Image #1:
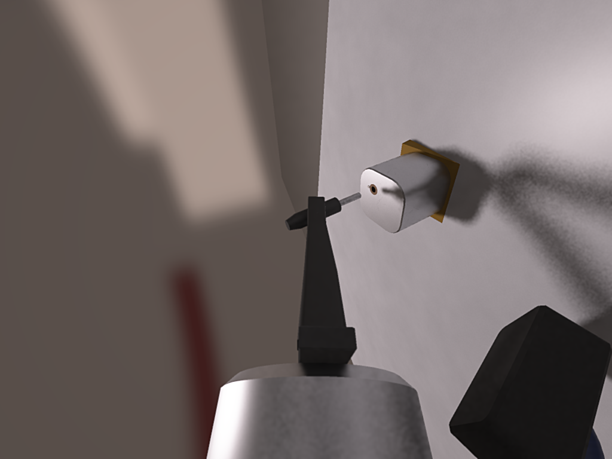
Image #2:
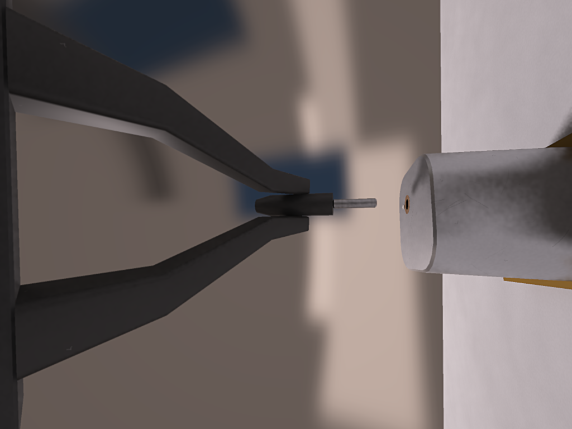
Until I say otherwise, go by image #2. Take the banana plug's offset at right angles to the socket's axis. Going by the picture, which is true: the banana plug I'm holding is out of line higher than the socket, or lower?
higher
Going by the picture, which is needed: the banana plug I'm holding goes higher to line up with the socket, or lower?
lower
